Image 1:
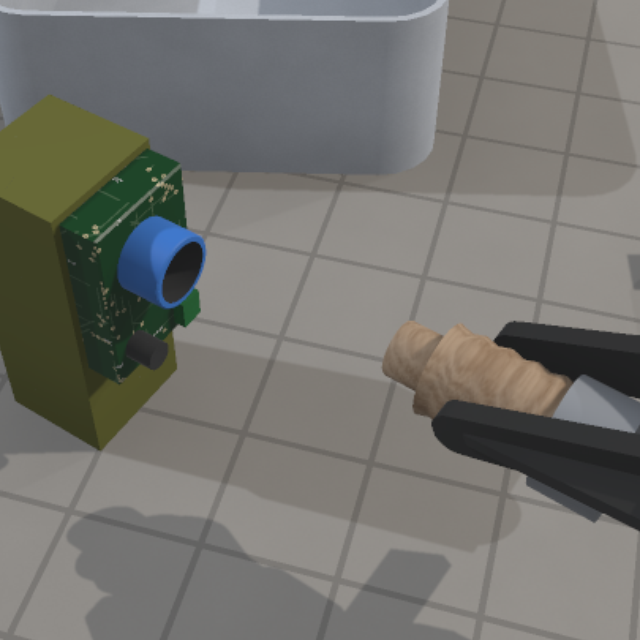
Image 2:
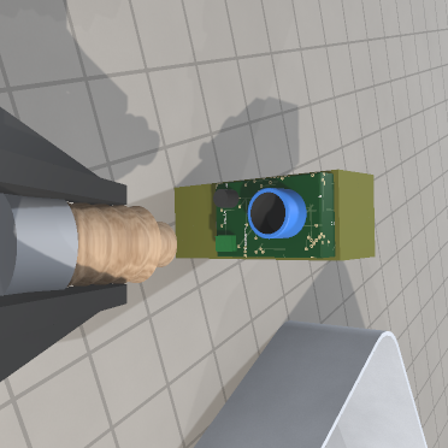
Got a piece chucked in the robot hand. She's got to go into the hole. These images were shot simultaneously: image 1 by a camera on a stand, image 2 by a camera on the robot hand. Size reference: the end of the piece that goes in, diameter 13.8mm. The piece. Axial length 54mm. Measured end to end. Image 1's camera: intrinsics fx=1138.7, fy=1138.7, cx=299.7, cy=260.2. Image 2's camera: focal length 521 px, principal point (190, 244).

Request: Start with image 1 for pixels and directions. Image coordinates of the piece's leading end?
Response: (397, 347)
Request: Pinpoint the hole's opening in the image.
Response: (182, 272)
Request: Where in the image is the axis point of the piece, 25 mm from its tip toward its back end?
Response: (496, 399)
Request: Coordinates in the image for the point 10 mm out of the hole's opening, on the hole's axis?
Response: (217, 289)
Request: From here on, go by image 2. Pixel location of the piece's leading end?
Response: (161, 244)
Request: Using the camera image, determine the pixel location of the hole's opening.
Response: (267, 213)
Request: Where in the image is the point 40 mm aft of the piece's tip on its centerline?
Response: (44, 244)
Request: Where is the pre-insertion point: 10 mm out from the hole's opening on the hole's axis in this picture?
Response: (251, 212)
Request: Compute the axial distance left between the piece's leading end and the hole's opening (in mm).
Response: 52.4 mm
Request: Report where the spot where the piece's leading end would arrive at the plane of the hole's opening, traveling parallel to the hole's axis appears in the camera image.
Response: (261, 239)
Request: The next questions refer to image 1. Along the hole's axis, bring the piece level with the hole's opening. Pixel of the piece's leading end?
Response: (208, 255)
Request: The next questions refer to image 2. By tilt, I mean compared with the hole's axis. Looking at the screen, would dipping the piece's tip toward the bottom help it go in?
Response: No
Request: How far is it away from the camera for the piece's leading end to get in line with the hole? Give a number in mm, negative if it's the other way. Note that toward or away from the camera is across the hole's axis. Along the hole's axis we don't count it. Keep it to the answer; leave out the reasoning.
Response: -2.7
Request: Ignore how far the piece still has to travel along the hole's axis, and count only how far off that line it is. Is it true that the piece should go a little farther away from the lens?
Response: No
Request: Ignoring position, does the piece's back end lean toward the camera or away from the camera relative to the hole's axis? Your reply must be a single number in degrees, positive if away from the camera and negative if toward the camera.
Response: +1
